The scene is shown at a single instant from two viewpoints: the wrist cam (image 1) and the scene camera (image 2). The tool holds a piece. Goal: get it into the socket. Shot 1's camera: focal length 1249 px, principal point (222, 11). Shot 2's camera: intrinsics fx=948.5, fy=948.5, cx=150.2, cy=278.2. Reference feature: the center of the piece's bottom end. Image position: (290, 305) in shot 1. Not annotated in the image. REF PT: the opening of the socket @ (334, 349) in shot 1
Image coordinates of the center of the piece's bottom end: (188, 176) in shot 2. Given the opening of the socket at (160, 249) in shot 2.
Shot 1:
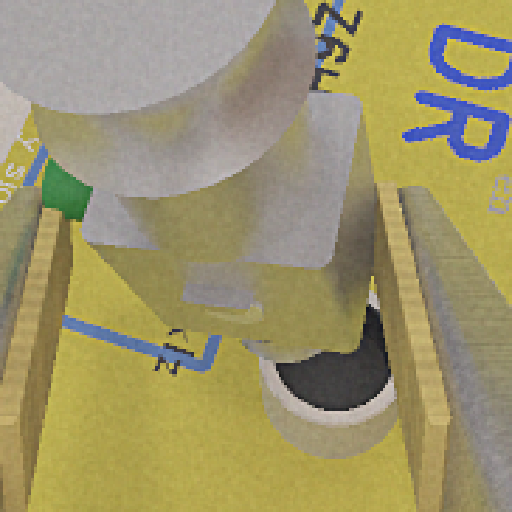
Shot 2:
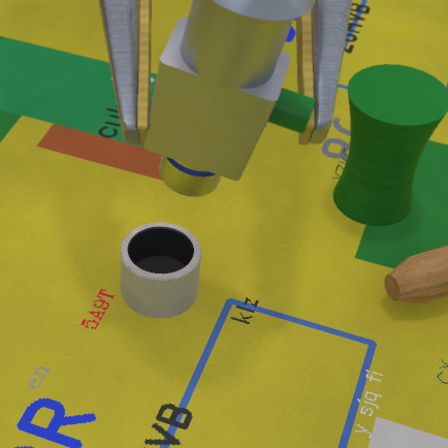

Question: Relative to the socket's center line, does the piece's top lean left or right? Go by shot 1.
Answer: Left

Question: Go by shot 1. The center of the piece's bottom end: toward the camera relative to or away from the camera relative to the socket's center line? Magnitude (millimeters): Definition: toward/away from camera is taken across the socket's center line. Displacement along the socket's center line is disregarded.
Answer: Toward, 3.5 mm
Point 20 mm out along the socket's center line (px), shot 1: (337, 294)
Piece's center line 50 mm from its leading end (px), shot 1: (190, 104)
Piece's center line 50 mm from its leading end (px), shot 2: (242, 9)
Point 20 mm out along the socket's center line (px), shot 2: (162, 195)
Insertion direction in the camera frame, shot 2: [-0.02, 0.68, 0.73]
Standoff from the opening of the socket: 24.0 mm
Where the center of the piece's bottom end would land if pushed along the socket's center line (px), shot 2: (184, 242)
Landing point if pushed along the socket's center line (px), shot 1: (291, 371)

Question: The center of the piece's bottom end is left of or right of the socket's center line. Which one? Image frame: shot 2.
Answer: Right

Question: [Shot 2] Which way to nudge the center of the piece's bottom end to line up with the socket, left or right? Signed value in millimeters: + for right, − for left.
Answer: -6.3
